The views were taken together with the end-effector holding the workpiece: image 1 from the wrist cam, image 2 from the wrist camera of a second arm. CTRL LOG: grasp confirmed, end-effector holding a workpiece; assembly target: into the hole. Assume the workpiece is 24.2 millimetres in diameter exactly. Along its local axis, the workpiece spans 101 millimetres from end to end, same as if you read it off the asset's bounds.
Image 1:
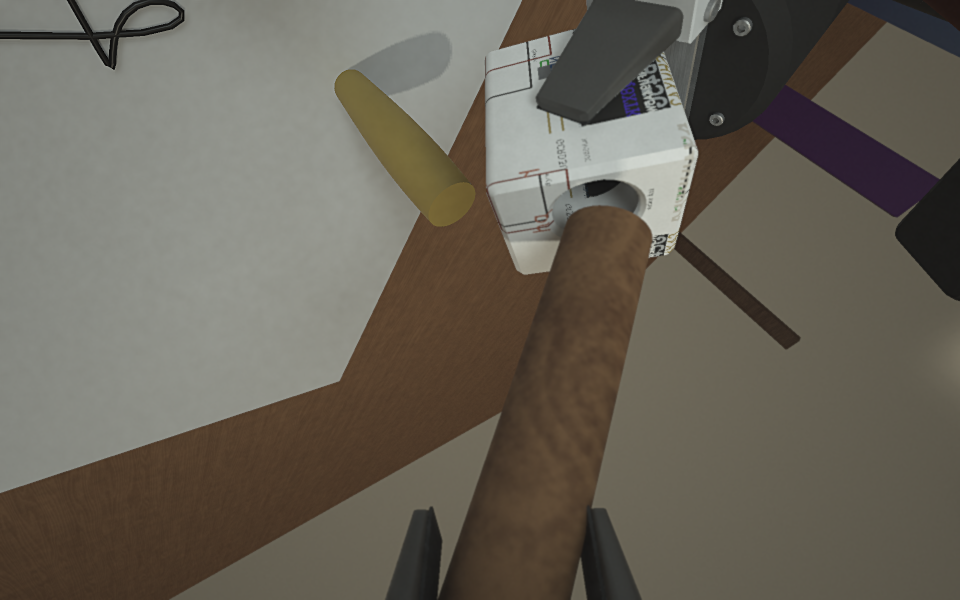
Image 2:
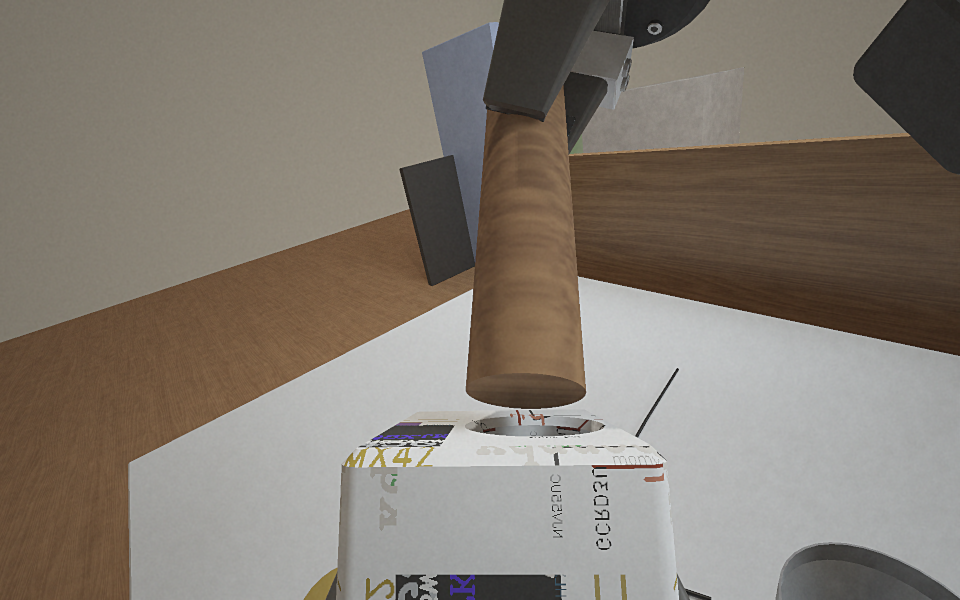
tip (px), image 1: (607, 234)
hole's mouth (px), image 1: (595, 213)
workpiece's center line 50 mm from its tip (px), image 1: (559, 402)
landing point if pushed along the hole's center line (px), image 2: (526, 426)
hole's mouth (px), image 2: (533, 424)
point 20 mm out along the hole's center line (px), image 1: (605, 273)
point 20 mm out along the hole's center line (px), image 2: (529, 327)

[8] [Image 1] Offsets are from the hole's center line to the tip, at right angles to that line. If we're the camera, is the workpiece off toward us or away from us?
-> away from us

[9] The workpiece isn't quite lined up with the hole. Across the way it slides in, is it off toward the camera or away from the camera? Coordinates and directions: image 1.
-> away

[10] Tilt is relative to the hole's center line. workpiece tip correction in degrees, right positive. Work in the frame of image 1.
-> -20

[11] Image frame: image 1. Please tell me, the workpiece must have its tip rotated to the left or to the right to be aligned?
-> To the left.
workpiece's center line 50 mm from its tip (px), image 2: (525, 206)
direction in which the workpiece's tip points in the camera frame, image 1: [0.35, -0.85, 0.40]
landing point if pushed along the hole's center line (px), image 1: (604, 215)
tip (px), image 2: (524, 393)
